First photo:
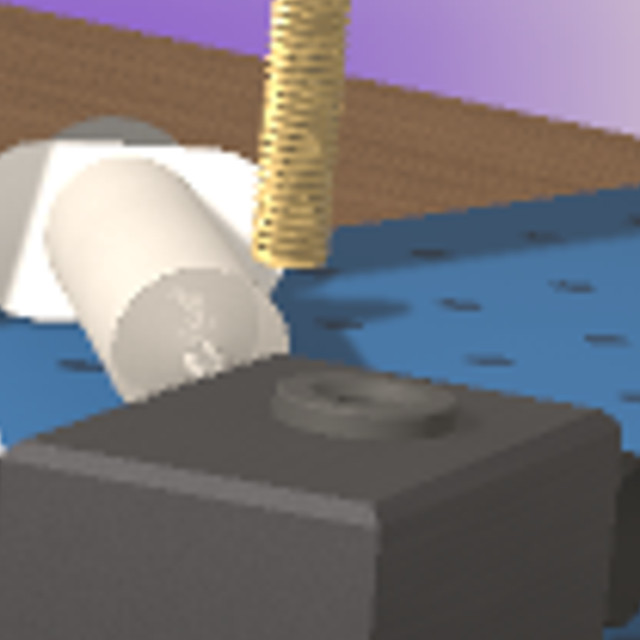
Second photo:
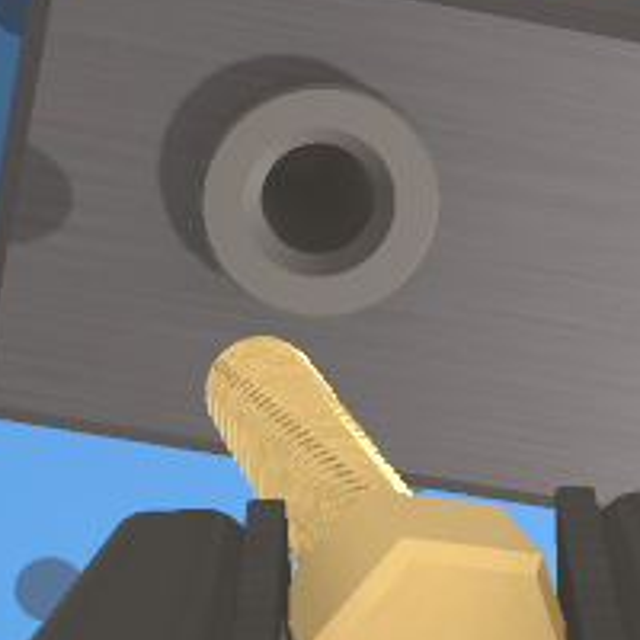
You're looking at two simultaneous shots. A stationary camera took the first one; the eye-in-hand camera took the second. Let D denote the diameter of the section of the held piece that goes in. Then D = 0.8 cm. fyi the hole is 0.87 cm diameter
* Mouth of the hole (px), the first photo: (368, 392)
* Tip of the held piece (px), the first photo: (288, 257)
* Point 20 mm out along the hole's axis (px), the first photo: (384, 195)
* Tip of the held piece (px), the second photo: (258, 388)
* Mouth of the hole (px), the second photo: (319, 203)
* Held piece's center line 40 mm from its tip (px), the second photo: (406, 609)
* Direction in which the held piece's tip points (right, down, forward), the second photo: [-0.21, -0.18, 0.96]
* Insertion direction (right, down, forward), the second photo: [-0.08, -0.23, 0.97]
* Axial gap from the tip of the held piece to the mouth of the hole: 11.5 mm
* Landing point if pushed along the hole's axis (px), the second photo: (249, 337)
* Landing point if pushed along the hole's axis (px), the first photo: (279, 369)
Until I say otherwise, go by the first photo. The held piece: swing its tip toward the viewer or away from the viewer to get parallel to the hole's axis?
Toward
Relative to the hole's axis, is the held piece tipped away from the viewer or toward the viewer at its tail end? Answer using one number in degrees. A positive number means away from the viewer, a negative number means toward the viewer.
-8
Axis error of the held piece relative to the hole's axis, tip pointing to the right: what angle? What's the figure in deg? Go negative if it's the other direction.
-1
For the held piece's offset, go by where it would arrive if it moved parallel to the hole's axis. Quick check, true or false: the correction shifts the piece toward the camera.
True
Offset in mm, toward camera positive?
-7.6 mm
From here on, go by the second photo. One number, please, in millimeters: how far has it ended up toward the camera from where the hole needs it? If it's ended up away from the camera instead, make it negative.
-8.7 mm
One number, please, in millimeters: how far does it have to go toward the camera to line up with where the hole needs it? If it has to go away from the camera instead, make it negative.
+8.7 mm
